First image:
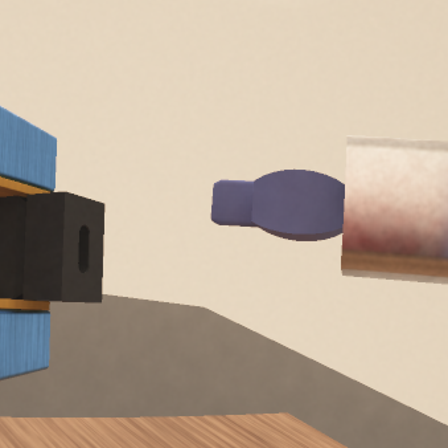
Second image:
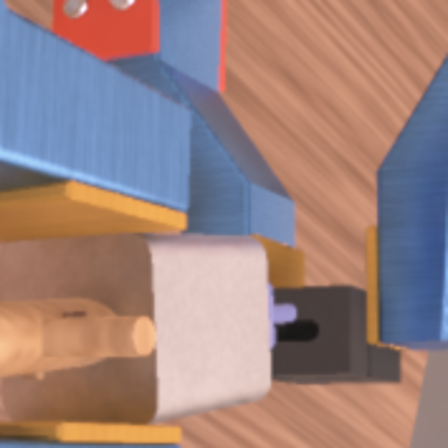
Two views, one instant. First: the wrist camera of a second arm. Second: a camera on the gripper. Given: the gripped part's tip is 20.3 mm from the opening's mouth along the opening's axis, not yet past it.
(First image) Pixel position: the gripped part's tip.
(213, 201)
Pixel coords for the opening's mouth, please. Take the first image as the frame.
(84, 249)
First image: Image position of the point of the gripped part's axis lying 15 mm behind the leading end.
(324, 207)
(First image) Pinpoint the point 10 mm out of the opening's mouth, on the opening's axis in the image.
(144, 247)
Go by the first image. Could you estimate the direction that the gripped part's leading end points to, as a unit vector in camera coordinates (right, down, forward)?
[-0.92, -0.08, 0.39]
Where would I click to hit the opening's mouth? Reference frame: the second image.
(292, 330)
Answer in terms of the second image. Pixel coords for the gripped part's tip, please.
(275, 313)
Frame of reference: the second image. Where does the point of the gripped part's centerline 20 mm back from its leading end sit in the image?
(183, 321)
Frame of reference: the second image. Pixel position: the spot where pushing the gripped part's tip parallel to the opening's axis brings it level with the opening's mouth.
(336, 329)
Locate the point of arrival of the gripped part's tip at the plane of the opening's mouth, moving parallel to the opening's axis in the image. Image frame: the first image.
(85, 209)
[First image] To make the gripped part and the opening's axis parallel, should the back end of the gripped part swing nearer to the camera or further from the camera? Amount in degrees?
7° nearer
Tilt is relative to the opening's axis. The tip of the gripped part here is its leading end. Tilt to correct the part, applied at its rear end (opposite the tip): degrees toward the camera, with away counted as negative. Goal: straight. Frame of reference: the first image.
7°
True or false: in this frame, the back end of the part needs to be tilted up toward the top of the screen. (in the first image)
True
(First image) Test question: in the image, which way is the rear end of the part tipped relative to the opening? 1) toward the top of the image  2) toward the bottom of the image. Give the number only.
2
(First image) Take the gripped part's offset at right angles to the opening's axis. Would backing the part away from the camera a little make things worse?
Yes
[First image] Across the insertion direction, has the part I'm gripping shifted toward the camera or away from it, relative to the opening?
It has shifted away from the camera.
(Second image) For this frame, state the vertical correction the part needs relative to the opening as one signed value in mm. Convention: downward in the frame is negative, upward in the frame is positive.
-1.5 mm
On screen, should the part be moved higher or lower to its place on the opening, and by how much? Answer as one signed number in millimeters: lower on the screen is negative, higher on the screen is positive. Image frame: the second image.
-1.5 mm
